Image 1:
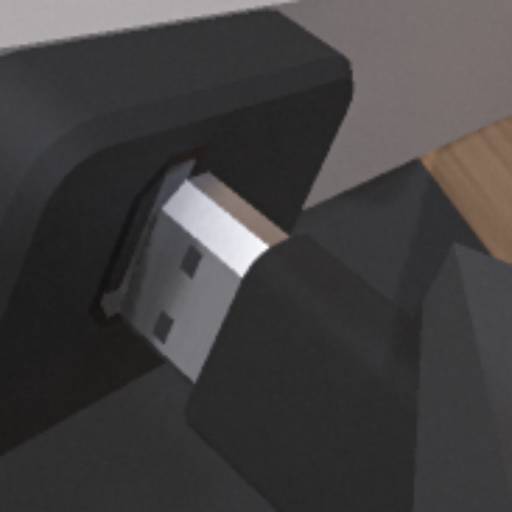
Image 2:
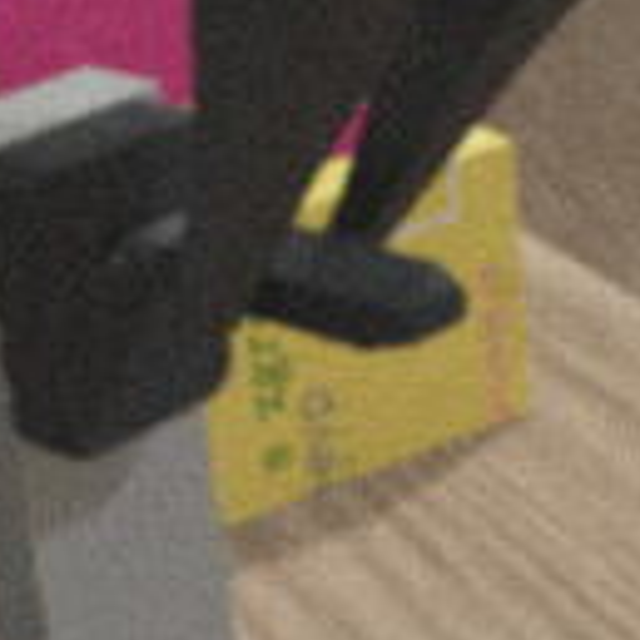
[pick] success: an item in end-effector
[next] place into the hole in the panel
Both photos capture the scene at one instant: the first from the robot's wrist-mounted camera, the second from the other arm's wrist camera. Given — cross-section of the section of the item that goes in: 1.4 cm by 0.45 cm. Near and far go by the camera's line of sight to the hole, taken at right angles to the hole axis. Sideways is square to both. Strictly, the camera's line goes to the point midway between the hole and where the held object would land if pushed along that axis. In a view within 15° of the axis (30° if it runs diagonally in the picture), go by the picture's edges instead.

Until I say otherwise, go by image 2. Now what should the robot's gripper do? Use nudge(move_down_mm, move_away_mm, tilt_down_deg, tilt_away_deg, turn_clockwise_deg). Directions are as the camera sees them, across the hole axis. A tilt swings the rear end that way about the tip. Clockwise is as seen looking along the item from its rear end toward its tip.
nudge(0.1, -0.2, 0, 0, 0)
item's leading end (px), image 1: [157, 250]
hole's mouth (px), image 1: [143, 241]
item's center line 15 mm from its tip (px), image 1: [302, 378]
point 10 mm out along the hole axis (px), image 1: [236, 323]
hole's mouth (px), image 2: [150, 235]
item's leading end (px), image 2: [159, 237]
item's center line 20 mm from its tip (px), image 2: [264, 267]
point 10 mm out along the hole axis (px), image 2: [201, 250]
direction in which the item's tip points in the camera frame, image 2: [-0.72, -0.24, 0.65]
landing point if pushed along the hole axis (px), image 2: [152, 234]
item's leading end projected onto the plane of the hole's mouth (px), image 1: [144, 239]
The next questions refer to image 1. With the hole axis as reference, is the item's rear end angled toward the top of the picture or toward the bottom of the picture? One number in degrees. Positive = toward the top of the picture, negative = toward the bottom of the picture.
0
